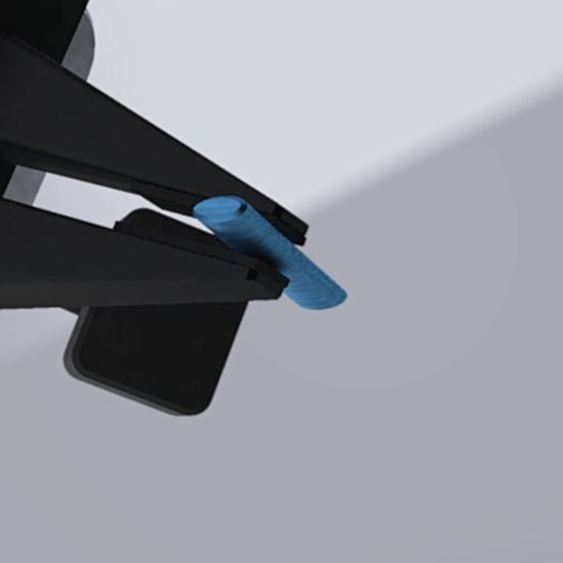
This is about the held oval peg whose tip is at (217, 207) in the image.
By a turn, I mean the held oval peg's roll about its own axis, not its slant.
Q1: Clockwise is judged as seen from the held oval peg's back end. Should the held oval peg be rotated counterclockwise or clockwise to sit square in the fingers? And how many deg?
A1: counterclockwise, 15°
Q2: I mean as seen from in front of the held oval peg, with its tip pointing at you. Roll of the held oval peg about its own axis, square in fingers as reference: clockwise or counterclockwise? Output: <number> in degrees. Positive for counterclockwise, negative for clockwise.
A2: 15
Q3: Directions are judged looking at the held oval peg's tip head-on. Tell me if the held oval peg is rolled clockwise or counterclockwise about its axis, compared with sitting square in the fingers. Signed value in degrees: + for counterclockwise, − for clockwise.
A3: 15
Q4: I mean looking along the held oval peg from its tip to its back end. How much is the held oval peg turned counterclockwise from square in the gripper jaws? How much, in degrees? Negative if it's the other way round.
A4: 15
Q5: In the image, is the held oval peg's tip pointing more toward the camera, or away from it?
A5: toward
